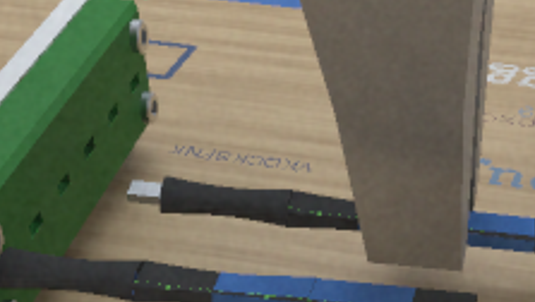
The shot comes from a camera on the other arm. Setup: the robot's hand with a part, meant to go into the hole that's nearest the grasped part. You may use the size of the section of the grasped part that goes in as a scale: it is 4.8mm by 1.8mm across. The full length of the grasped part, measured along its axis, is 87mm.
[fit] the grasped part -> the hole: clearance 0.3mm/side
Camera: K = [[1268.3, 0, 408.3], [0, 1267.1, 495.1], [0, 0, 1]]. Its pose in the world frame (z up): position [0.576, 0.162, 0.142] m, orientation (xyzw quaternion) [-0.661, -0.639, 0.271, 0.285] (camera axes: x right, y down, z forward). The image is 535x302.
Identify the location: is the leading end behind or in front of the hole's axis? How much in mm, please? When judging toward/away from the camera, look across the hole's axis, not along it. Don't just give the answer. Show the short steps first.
Leading end at x=130, y=191, hole at x=64, y=184
Gap along the axis ≈ 11.7 mm
Pushed straight in, it lands at x=70, y=185
Its miss has a component of 6.6 px away from the viewer
Scale that way ≈ 2.09 px/mm
Offset = 6.6 / 2.09 = 3.2 mm
=> Behind, 3.2 mm

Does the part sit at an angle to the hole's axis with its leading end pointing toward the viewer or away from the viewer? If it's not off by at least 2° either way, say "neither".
Toward

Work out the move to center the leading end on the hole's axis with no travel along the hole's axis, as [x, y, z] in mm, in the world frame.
[2.6, -0.5, 1.7]

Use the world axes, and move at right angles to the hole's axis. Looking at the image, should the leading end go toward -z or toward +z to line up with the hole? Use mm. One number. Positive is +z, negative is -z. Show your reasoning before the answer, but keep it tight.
Move toward the bottom of the picture ≈ -0.1 mm, along [0.51, -0.10, -0.85]
Move away from the viewer ≈ -3.2 mm, along [-0.84, 0.17, -0.52]
z: -0.1 × -0.85 + -3.2 × -0.52 = 1.7 mm
=> 1.7

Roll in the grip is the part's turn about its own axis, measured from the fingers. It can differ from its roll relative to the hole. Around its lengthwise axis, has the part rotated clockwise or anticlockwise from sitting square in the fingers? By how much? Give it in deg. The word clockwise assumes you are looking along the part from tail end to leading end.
Unclear from this view: probably between 30° clockwise and 13° anticlockwise. I'd look again from closer, or from another side.

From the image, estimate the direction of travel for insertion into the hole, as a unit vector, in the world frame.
[-0.19, -0.98, 0.00]

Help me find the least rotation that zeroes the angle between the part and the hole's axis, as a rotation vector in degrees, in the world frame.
[5, -1, -6]

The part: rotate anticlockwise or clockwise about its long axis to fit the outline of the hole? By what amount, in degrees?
Can't tell exactly from this view: somewhere between 23° clockwise and 20° anticlockwise. A closer look or another angle would help.
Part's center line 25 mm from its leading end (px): x=261, y=205
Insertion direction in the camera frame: [-0.99, -0.11, 0.11]
